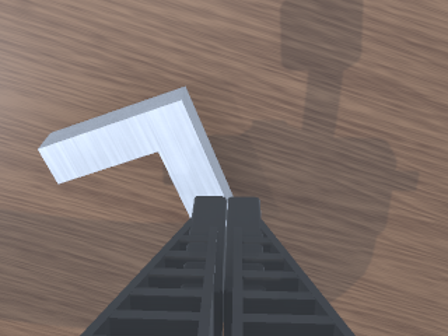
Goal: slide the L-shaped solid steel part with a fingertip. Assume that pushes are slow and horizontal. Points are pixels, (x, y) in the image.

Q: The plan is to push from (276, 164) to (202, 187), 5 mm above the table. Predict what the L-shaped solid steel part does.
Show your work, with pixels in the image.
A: In the image, it goes mostly left.
The center of mass is at (160, 161). Projected to the push's height, it's at (162, 157).
The push's line passes below the center of mass.
Pushing left, below the center of mass, turns it clockwise.
Answer: It slides, and turns clockwise by about 20° (seen from above).
